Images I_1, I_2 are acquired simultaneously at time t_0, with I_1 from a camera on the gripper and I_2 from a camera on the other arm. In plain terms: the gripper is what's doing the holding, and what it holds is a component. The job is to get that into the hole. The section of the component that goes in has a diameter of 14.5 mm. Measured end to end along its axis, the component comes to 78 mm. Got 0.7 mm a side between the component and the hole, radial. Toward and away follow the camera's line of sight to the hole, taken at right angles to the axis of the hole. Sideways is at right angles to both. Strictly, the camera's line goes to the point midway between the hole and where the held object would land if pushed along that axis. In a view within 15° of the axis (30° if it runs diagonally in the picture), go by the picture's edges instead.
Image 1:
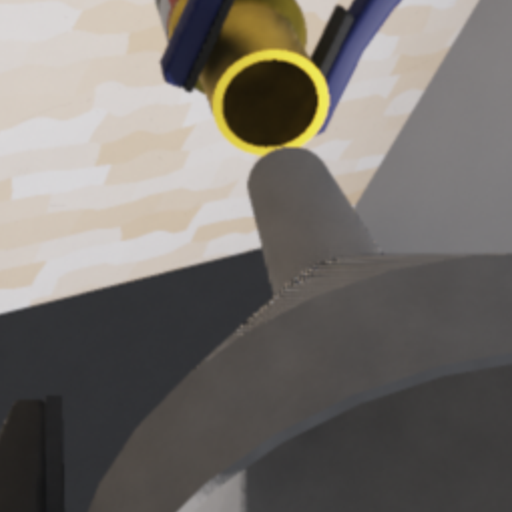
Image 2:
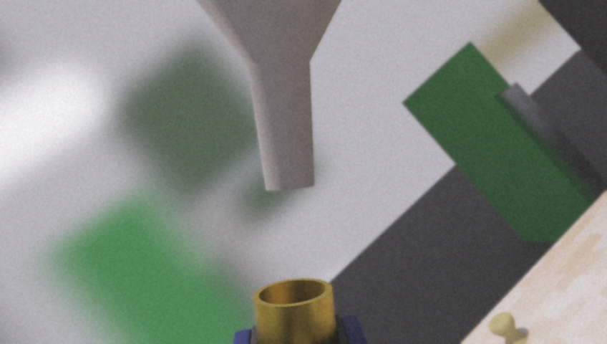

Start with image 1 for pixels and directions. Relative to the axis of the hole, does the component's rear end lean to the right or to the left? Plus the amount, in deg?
0°
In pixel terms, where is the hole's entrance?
[270, 103]
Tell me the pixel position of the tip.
[288, 183]
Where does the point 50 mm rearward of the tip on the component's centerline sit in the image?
[404, 449]
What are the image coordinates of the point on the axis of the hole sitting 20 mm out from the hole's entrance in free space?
[300, 165]
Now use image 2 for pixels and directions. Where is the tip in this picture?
[290, 187]
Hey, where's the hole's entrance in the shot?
[292, 291]
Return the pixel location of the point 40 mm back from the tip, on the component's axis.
[274, 14]
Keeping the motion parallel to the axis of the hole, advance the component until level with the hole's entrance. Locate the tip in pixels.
[301, 287]
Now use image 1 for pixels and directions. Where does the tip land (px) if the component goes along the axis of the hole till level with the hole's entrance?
[253, 106]
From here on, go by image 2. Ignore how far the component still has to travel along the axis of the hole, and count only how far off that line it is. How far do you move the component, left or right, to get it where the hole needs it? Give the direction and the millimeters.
2.3 mm left
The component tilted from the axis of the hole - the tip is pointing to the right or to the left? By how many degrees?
Left, 1°
